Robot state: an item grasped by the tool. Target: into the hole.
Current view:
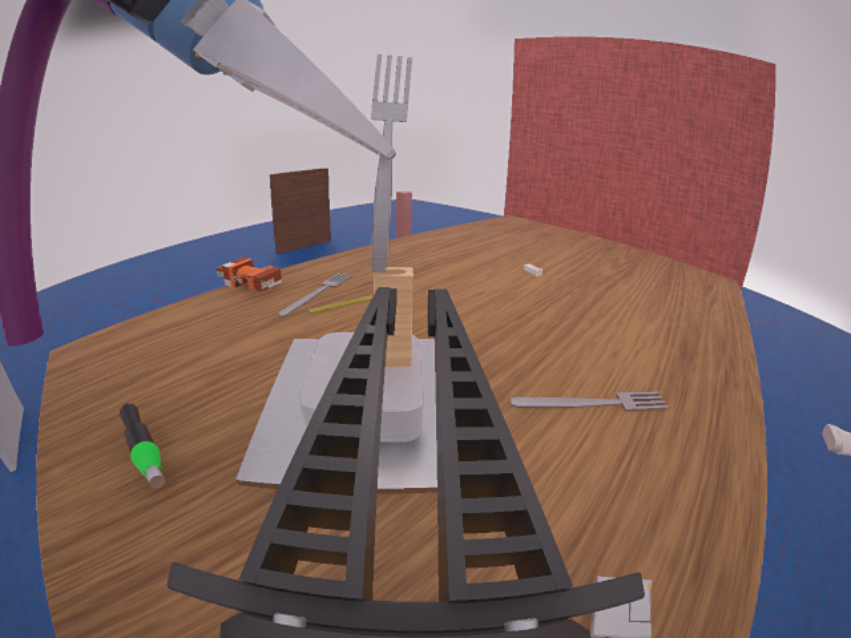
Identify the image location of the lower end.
x=378, y=272
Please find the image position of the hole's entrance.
x=393, y=271
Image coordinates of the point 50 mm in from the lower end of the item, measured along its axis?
x=384, y=177
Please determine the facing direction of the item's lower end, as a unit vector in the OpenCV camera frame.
[-0.07, 0.95, 0.29]
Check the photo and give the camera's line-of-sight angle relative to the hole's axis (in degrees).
70.2 degrees
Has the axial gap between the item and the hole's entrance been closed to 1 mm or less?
yes
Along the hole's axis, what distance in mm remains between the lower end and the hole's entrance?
0 mm
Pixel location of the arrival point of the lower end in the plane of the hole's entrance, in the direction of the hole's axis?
x=378, y=273
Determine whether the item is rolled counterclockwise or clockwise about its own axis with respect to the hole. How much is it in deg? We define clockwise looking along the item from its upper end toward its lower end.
Can't tell exactly from this view: somewhere between 2.0 degrees clockwise and 34.0 degrees counterclockwise. A closer look or another angle would help.
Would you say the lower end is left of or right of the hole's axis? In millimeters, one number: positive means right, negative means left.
-8
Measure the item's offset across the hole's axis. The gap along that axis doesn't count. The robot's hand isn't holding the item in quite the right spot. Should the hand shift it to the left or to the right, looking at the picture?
It should shift it to the right.
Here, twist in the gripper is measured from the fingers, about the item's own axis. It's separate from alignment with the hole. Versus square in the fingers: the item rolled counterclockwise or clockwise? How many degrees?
Unclear from this view: probably between 0.0 degrees and 36.0 degrees counterclockwise. I'd look again from closer, or from another side.
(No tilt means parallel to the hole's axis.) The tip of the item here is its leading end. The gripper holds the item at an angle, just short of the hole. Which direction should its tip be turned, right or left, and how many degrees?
Right, 3.4 degrees
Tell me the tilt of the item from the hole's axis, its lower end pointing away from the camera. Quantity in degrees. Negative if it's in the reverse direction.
-10.0
